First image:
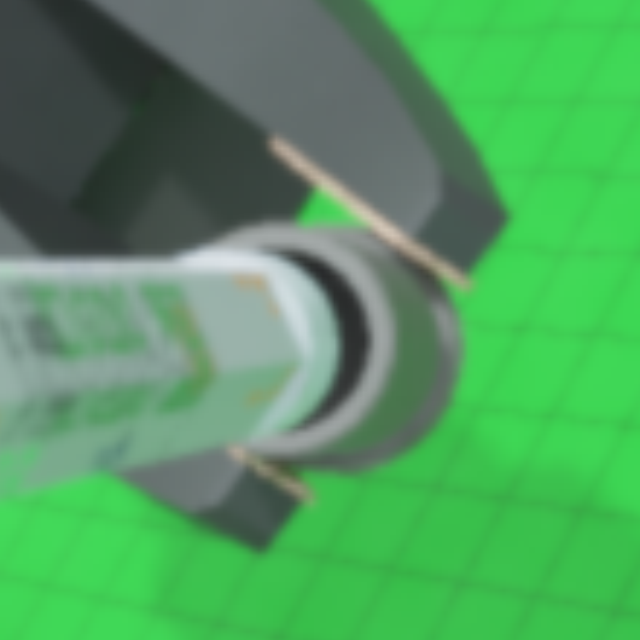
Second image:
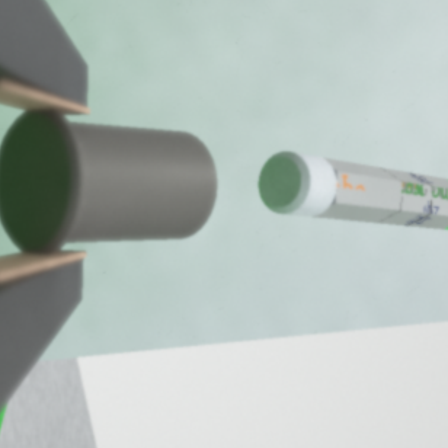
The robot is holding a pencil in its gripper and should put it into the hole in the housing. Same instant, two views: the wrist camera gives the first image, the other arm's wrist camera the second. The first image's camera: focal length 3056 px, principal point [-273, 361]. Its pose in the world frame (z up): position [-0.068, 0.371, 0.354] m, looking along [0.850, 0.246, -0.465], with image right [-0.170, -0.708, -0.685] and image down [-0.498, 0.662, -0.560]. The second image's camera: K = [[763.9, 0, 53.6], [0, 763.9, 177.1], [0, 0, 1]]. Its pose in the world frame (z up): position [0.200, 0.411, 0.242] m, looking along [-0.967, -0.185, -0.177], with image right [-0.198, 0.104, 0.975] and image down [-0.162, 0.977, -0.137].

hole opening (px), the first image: [276, 340]
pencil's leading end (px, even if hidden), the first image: [247, 345]
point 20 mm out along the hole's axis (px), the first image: [215, 331]
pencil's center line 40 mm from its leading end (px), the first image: [41, 368]
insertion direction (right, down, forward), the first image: [0.34, 0.02, 0.94]
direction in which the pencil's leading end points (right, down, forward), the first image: [0.38, -0.03, 0.92]
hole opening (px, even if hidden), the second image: [178, 185]
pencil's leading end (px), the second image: [279, 182]
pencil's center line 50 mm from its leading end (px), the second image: [439, 203]
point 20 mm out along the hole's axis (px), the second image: [271, 187]
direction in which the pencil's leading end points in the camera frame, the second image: [-0.81, -0.09, -0.58]
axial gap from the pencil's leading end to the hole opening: 25.8 mm
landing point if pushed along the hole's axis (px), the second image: [163, 178]
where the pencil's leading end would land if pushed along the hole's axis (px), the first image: [322, 355]

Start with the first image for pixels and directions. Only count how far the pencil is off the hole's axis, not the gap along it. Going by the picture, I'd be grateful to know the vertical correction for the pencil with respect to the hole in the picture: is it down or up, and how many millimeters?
Up, 1.0 mm

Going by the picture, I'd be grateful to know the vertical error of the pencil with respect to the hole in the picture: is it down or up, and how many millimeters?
Down, 1.0 mm

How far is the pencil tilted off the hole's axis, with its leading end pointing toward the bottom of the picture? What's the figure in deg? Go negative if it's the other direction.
-3

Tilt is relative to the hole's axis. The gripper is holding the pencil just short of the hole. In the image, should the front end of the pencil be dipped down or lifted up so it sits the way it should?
down

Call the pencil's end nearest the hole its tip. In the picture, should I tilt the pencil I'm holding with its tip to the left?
Yes
